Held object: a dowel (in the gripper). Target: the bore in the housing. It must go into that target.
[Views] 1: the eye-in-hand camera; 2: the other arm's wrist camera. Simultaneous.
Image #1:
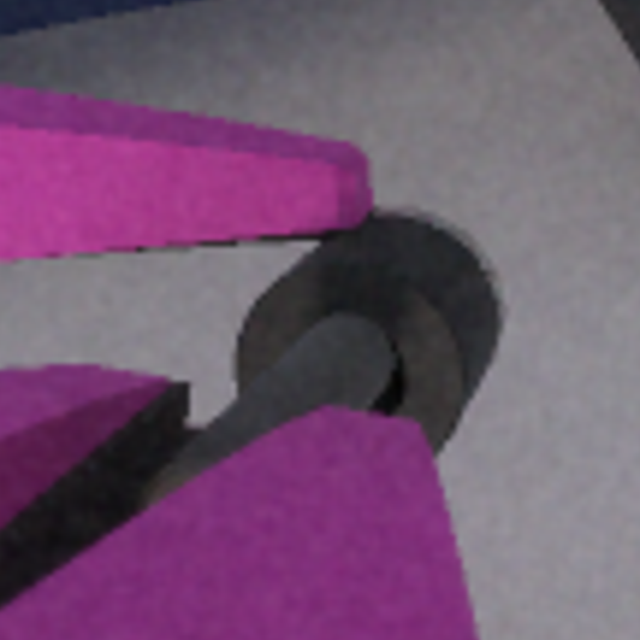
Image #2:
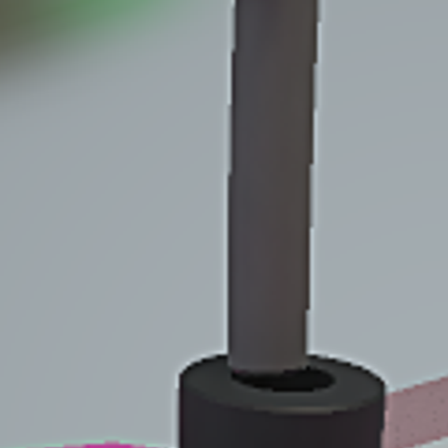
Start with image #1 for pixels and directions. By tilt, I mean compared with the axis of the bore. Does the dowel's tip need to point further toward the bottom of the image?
No

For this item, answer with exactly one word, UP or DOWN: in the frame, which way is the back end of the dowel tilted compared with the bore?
UP

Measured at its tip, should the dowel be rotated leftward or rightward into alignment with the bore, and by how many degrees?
Rightward, 3°

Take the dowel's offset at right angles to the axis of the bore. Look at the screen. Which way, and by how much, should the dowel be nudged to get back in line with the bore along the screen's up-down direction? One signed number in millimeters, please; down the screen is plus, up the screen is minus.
+1.7 mm

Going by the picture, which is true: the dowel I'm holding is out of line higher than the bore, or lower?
higher

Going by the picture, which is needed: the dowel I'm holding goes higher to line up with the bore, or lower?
lower
